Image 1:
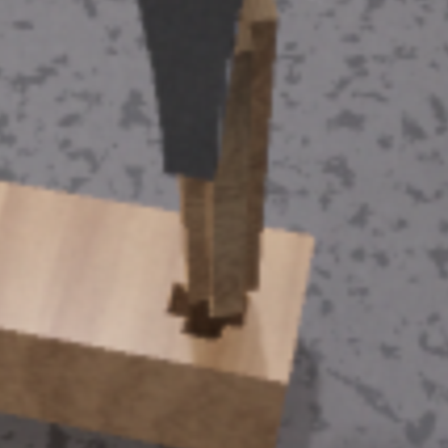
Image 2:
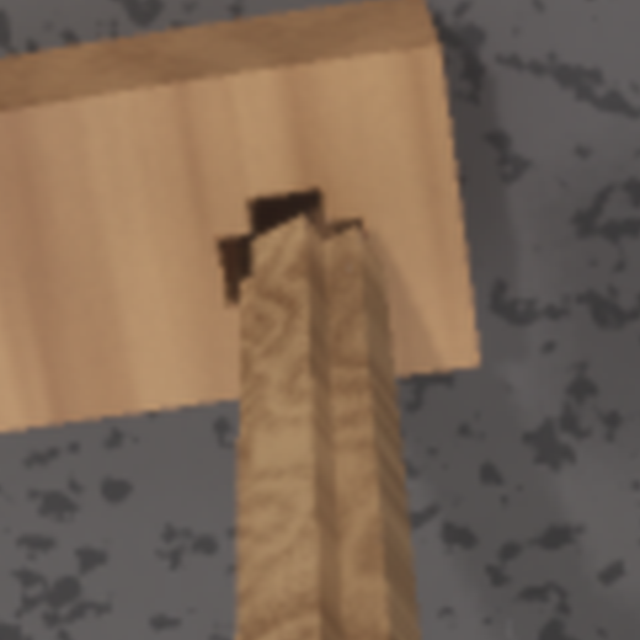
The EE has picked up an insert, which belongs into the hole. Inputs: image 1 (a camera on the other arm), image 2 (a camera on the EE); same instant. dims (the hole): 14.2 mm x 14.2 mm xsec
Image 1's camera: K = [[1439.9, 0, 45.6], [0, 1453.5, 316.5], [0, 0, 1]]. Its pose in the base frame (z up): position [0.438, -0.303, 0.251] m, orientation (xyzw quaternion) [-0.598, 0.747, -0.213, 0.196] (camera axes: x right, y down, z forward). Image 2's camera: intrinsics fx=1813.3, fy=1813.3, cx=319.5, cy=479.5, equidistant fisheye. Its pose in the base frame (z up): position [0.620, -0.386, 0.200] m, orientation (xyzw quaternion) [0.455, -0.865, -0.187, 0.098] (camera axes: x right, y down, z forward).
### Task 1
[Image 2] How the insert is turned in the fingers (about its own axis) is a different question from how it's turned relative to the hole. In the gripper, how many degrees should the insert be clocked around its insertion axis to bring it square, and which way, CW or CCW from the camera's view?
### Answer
21° CW
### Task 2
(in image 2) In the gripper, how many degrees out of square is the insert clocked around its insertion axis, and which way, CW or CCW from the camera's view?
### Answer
21° CCW
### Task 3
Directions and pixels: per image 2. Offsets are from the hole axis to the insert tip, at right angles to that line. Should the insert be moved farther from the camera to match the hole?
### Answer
Yes
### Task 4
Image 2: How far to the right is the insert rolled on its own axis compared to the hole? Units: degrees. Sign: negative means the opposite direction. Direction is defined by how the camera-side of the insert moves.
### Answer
-21
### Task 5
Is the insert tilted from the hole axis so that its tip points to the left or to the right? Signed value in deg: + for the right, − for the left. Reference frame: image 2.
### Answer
-2
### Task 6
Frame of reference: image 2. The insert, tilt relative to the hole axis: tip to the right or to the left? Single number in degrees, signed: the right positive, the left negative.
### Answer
-2
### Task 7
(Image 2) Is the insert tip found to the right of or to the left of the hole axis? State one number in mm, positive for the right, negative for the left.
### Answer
+1.7
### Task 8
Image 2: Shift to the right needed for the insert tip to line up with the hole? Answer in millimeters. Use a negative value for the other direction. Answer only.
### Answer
-1.7
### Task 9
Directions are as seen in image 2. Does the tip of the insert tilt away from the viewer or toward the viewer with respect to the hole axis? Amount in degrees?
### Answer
15° toward
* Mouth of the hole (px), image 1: (208, 305)
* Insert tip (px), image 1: (221, 282)
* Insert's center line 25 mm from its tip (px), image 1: (221, 229)
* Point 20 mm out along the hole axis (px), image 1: (214, 239)
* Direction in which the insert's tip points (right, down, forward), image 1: [0.11, 0.32, 0.94]
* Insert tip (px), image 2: (312, 275)
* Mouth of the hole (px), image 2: (295, 263)
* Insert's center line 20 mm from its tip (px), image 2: (317, 403)
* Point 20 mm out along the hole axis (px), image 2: (292, 333)
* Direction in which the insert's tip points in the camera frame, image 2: [-0.03, -0.64, 0.77]
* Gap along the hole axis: 6.6 mm
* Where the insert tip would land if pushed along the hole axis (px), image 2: (312, 254)
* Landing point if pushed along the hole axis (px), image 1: (218, 303)
